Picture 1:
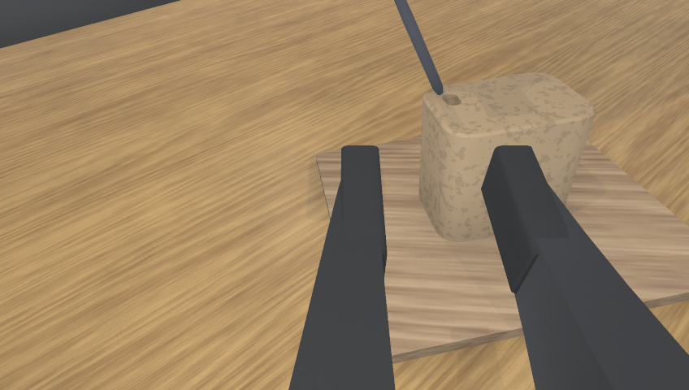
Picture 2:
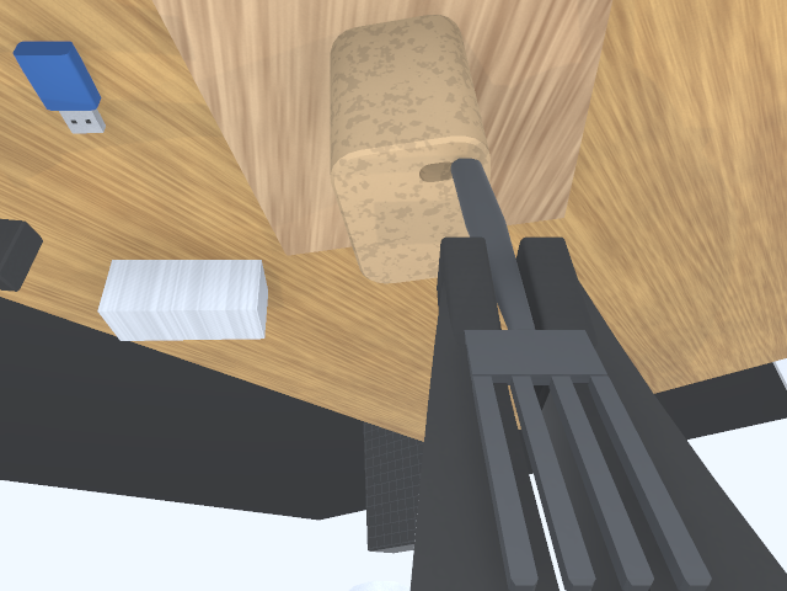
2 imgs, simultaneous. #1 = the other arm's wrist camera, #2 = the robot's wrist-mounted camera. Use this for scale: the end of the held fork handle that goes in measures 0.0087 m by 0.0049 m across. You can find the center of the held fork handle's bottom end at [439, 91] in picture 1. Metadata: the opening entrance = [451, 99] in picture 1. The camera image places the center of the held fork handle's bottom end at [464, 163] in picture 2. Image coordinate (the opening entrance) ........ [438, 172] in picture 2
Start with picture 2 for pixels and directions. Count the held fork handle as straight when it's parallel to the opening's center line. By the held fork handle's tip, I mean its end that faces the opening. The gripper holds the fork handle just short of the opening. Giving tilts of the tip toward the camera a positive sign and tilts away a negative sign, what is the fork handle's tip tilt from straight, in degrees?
-24°

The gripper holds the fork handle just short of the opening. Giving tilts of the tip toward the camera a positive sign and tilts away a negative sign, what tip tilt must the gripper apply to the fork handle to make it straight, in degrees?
+24°

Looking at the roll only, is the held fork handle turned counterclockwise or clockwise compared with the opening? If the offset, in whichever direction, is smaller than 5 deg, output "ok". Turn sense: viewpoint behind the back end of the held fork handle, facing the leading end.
clockwise
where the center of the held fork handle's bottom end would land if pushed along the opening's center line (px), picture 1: [439, 93]
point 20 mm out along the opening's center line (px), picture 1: [455, 57]

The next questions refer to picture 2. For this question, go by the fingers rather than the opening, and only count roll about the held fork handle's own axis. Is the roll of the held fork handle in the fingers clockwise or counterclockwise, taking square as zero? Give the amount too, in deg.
0 deg

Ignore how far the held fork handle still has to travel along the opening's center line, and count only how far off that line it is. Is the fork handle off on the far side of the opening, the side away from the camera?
No

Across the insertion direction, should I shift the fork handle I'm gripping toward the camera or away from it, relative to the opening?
I should shift it away from the camera.
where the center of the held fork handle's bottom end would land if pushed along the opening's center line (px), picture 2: [464, 161]
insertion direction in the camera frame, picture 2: [-0.06, -0.84, 0.54]
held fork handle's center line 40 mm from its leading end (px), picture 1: [406, 16]
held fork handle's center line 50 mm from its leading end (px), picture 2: [493, 247]
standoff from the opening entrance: 0.8 mm
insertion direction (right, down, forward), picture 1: [0.08, 0.77, 0.64]
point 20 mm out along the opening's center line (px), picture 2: [446, 225]
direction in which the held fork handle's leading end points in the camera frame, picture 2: [0.00, -0.55, 0.83]

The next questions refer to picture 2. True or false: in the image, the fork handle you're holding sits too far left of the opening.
False

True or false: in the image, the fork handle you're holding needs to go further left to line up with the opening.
True

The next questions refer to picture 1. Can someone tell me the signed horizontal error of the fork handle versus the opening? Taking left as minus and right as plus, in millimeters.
-5.6 mm

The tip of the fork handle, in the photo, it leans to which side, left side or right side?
right

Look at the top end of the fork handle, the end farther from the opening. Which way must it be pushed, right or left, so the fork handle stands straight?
Right
